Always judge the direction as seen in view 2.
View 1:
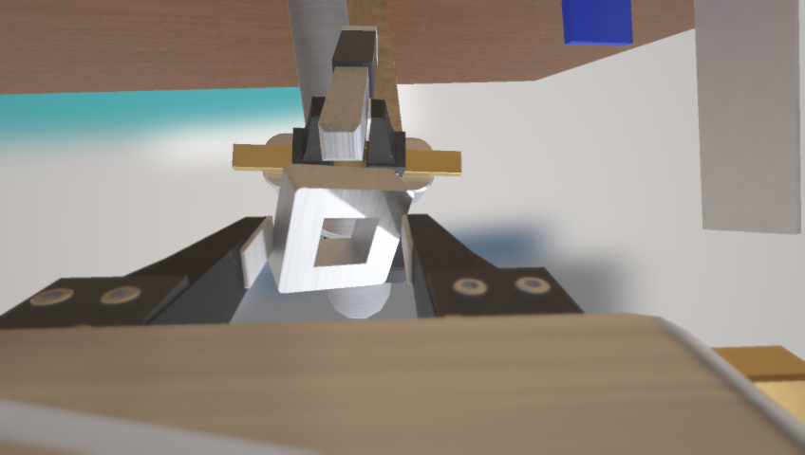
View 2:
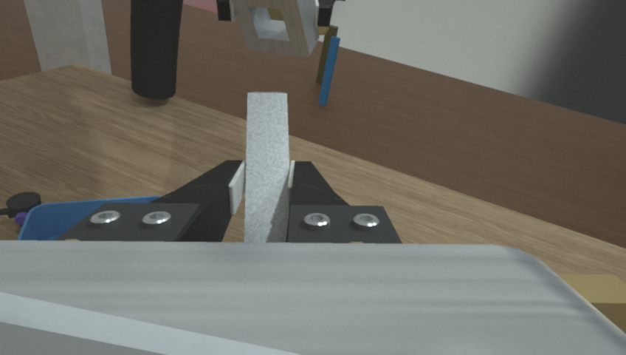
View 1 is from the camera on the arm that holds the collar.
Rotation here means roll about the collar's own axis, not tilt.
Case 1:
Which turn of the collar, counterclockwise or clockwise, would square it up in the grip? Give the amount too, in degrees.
17 degrees clockwise
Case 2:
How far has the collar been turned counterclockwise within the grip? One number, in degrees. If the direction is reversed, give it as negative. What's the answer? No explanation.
+17
